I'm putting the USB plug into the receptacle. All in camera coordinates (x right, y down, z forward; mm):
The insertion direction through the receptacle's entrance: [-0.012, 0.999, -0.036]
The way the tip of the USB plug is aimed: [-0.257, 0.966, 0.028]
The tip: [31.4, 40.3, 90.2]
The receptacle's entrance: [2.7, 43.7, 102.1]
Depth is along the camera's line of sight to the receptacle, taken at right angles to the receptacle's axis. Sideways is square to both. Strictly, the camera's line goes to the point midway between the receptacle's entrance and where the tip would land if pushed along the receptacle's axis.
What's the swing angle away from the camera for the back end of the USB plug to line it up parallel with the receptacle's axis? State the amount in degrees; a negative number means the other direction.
1
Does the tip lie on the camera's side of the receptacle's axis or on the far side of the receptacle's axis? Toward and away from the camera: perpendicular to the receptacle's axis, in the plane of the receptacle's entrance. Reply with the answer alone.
camera's side
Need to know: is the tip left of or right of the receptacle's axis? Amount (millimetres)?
right, 30.3 mm
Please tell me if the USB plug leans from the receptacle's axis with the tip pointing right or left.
left
